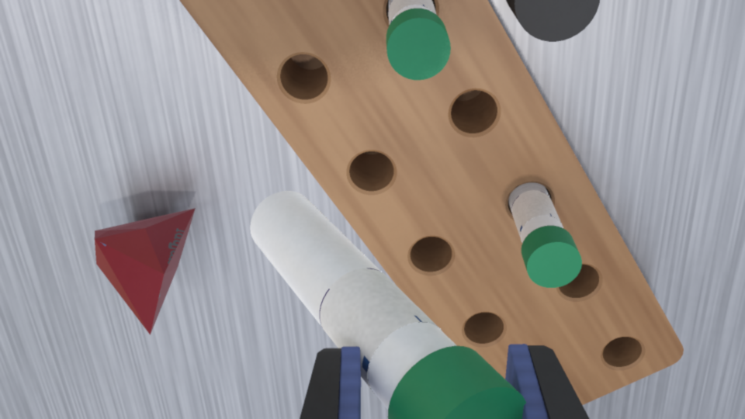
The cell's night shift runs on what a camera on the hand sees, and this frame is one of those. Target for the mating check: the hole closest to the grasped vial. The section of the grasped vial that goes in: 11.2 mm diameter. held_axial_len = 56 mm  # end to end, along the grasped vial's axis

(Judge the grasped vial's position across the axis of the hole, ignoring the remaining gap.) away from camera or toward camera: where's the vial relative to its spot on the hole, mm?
toward camera, 3.5 mm

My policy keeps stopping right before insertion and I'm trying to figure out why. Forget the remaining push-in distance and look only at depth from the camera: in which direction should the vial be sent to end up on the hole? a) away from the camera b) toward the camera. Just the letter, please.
a

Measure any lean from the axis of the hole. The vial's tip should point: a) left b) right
b

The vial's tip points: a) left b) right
a

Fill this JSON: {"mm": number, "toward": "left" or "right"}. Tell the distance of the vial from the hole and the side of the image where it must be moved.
{"mm": 1.0, "toward": "left"}

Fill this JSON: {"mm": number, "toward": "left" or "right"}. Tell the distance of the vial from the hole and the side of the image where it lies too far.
{"mm": 1.0, "toward": "right"}

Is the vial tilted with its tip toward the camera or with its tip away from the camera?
It's tilted 8° with its tip away from the camera.
